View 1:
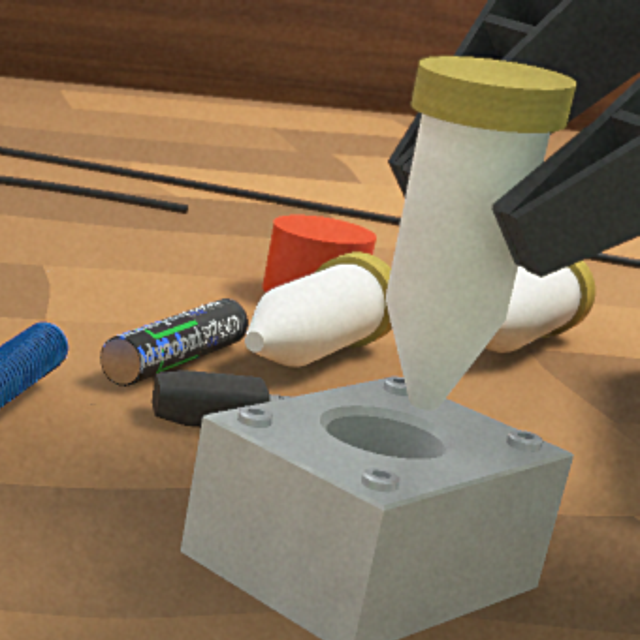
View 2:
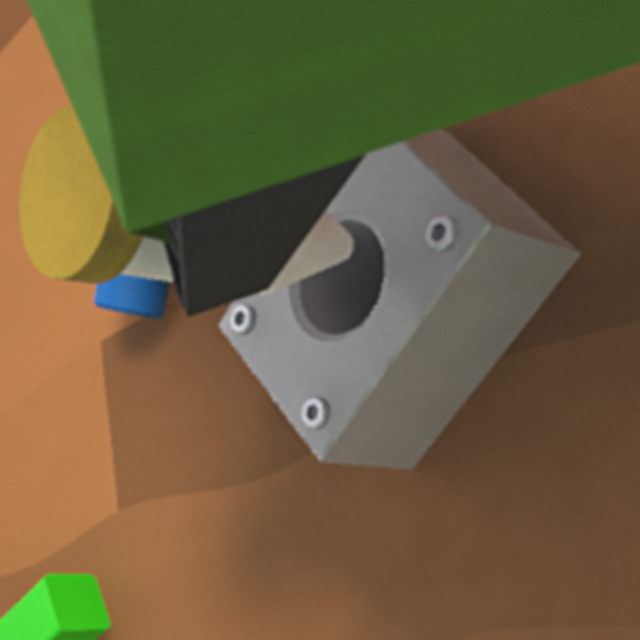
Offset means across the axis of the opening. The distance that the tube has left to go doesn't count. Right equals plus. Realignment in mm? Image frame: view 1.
-4.5 mm
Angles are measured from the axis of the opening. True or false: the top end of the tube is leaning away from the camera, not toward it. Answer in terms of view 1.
False
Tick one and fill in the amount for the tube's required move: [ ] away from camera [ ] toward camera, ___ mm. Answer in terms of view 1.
Toward camera, 4.0 mm
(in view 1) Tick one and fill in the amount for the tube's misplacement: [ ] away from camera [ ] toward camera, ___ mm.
Away from camera, 4.0 mm
